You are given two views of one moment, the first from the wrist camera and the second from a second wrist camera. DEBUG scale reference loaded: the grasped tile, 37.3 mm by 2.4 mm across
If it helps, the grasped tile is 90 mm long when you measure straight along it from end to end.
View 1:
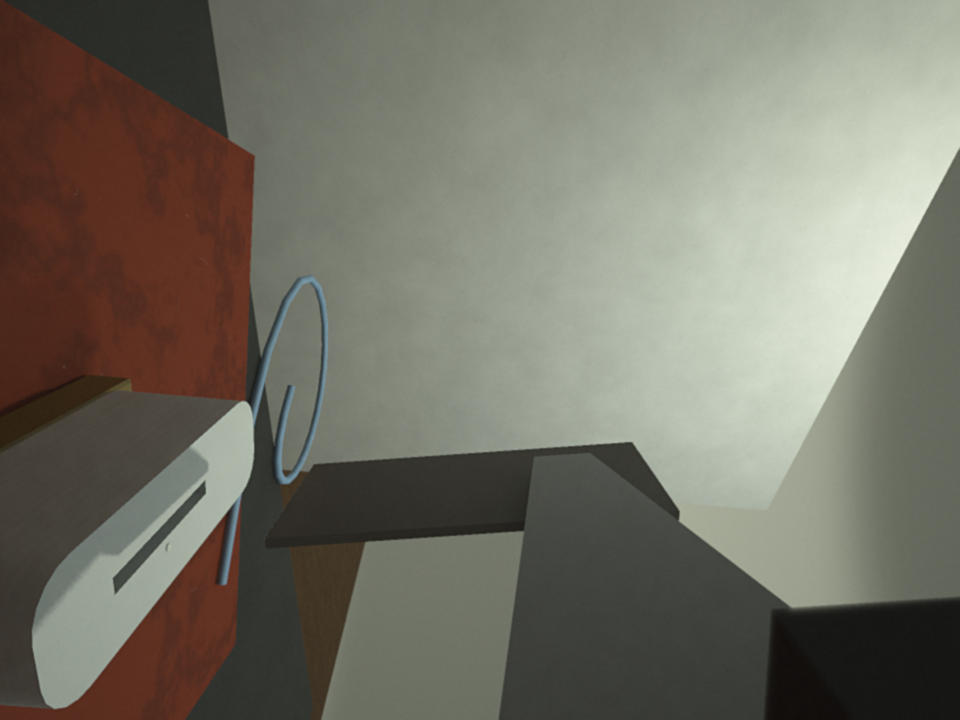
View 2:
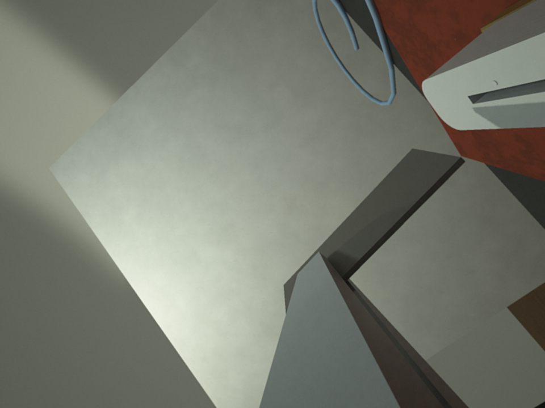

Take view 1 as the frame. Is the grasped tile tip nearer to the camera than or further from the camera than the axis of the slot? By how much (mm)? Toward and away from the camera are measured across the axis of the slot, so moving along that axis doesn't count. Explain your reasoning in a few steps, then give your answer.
View 1: leading end at [292, 500], slot at [166, 529]
View 2: leading end at [435, 153], slot at [502, 93]
Let g be the gap along the axis, d the offset away from view 1's camera, and s the offset downward in view 1
s ≈ -9.0 mm
In view 1 it looks 25.9 mm out along the axis: 0.9 g + 0.43 d + 0.01 s = 25.9
In view 2 it looks 2.3 mm across the axis (down is positive): -0.8 d - 0.6 s = 2.3
Solving: g = 27.0 mm, d = 3.9 mm
Answer: 3.9 mm further
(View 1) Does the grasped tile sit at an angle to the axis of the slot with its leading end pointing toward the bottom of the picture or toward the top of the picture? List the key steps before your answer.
Leading end at [292, 500]
50 mm back along its center line: [492, 487]
If it were straight, that would be at [492, 517]
The difference has a component of 29.3 px toward the top of the picture
At about 4.13 px/mm, that's 29.3 / 4.13 = 7.1 mm
Its tail end leans asin(7.1 / 50) = 8° that way, so its leading end points toward the bottom of the picture
Answer: down
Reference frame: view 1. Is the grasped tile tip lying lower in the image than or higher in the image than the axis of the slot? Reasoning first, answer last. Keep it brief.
Leading end at [292, 500], slot at [166, 529]
Gap along the axis ≈ 27.1 mm
Pushed straight in, it lands at [182, 491]
Its miss has a component of 39.3 px toward the top of the picture
Scale that way ≈ 4.39 px/mm
Offset = 39.3 / 4.39 = 9.0 mm
Answer: higher
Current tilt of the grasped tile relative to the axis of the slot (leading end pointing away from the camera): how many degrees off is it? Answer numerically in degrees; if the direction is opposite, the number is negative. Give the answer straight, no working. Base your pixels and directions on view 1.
5
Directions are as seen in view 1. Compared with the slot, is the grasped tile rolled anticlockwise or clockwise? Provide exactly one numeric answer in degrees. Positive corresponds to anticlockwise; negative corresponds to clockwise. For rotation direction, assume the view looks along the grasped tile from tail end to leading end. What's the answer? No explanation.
-3
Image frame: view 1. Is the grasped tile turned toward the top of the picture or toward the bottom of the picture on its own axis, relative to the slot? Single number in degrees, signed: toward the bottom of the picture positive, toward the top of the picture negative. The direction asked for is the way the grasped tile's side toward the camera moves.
-3
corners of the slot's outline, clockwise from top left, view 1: [205, 479], [206, 493], [114, 595], [112, 578]
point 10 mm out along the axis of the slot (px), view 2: [478, 112]
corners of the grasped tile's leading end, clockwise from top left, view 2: [412, 148], [461, 156], [465, 161], [416, 151]
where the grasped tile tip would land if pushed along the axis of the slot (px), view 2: [495, 107]
